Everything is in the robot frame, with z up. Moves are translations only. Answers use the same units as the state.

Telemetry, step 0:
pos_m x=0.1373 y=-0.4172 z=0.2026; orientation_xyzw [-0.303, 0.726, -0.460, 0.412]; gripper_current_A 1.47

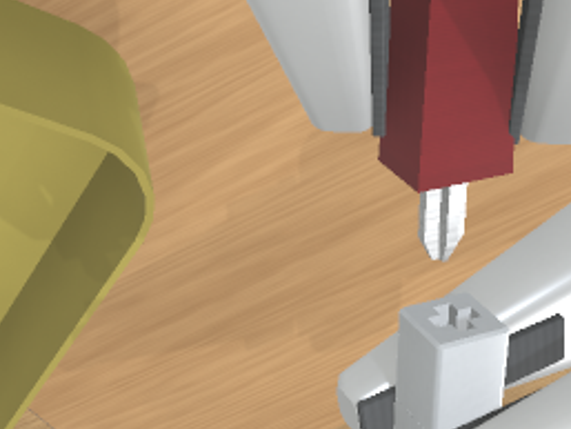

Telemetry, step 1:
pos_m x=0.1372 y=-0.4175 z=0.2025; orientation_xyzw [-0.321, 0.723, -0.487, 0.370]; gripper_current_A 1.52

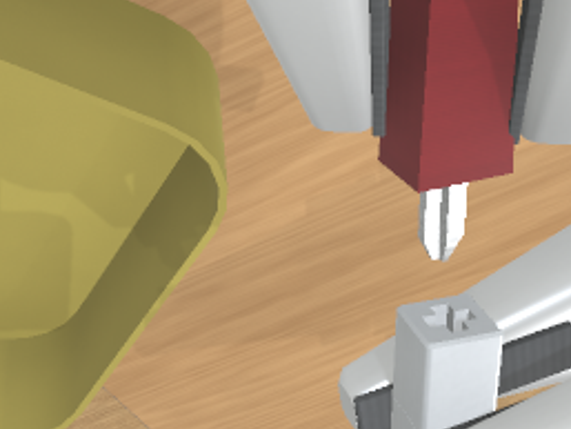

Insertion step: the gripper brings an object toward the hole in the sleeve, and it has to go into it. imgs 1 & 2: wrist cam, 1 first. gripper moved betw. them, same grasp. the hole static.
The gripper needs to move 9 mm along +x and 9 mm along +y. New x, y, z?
x=0.1462 y=-0.4085 z=0.2025
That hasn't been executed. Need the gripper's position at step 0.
x=0.1373 y=-0.4172 z=0.2026
